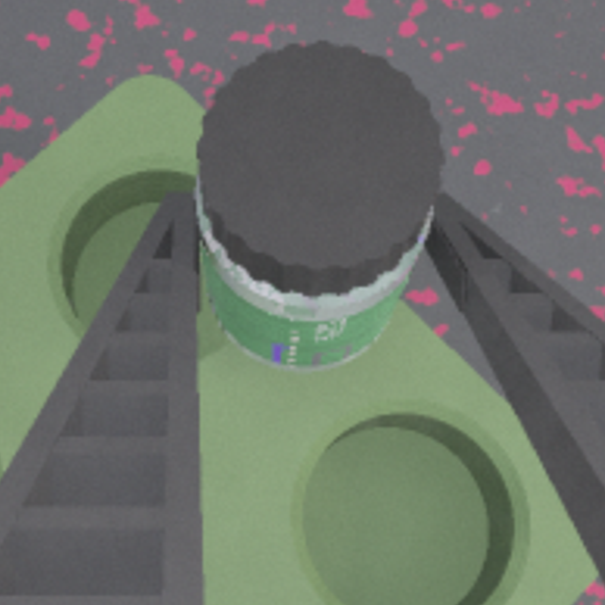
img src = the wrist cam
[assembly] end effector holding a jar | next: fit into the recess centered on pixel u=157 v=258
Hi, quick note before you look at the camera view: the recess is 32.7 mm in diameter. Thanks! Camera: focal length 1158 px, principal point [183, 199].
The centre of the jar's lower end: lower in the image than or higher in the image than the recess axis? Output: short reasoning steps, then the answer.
Bottom at [301, 281], recess at [157, 258]
Gap along the axis ≈ 0.7 mm
Pushed straight in, it lands at [300, 282]
Its miss has a component of 25.2 px down in the image
Scale that way ≈ 5.88 px/mm
Offset = 25.2 / 5.88 = 4.3 mm
Answer: lower
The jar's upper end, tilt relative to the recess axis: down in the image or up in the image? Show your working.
Bottom at [301, 281]
50 mm back along its center line: [317, 169]
If it were straight, that would be at [329, 181]
The difference has a component of 12.8 px up in the image
At about 7.69 px/mm, that's 12.8 / 7.69 = 1.7 mm
Its upper end leans asin(1.7 / 50) = 2° that way, so its bottom points down in the image
Answer: up
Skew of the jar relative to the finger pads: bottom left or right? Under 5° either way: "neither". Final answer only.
neither
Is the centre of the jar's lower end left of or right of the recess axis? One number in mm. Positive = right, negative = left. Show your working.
Bottom at [301, 281], recess at [157, 258]
Gap along the axis ≈ 0.7 mm
Pushed straight in, it lands at [300, 282]
Its miss has a component of 142.9 px right
Scale that way ≈ 6.07 px/mm
Offset = 142.9 / 6.07 = 23.5 mm
Answer: 23.5
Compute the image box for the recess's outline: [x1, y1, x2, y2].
[59, 166, 255, 355]
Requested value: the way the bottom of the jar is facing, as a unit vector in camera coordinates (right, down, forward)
[0.05, 0.34, 0.94]
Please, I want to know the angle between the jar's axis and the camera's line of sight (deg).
16
